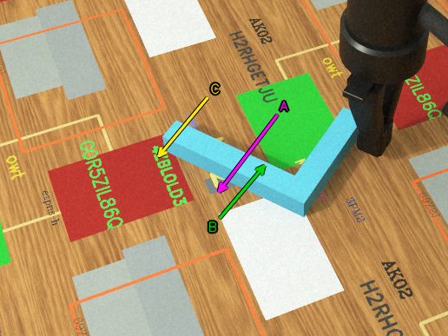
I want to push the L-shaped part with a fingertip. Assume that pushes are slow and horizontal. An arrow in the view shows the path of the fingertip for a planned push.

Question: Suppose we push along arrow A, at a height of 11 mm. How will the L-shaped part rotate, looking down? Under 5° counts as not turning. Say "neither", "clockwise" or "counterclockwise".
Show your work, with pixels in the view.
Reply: The push goes from (276, 115) to (219, 191).
In the view, it goes mostly down.
The center of mass is at (273, 161).
The push's line passes left of the center of mass.
Pushing down, left of the center of mass, turns it counterclockwise.
Answer: counterclockwise
